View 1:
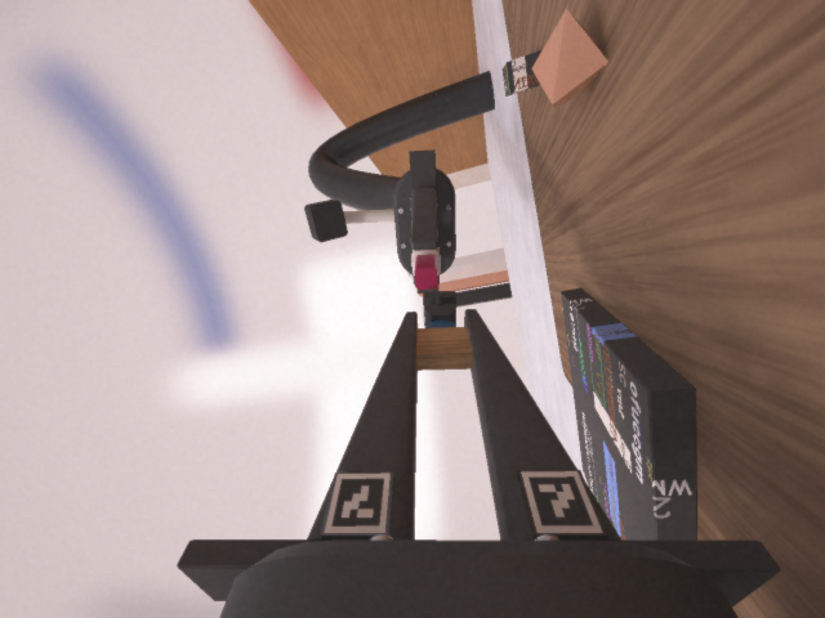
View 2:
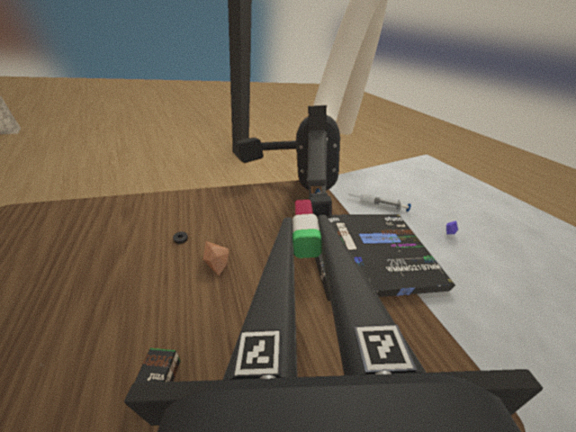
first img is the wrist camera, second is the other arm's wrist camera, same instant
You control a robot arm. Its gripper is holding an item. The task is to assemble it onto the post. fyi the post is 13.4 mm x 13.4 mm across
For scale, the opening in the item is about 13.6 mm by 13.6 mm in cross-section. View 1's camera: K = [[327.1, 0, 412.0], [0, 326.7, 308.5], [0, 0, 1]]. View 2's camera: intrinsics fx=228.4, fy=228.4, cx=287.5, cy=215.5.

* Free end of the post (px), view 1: (426, 278)
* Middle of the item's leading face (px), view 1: (439, 305)
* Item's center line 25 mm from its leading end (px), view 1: (441, 326)
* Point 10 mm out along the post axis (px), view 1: (426, 285)
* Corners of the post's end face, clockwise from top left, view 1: (414, 268), (437, 267), (438, 288), (415, 289)
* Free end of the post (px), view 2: (303, 206)
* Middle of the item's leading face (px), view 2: (321, 210)
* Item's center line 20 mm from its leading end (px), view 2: (318, 199)
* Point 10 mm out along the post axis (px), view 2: (302, 201)
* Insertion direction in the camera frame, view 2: [0.00, 0.54, -0.84]
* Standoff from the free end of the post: 3.2 mm
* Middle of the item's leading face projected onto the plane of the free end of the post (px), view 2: (321, 212)
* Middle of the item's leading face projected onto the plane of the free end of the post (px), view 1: (439, 303)

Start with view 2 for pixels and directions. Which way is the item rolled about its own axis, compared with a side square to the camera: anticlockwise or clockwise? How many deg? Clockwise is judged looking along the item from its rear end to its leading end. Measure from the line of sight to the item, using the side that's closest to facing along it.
11 degrees anticlockwise

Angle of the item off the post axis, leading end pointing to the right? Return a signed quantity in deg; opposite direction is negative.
0

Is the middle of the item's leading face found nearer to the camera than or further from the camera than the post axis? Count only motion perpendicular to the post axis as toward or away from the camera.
Further

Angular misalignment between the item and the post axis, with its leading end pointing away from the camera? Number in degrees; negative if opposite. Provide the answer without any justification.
0
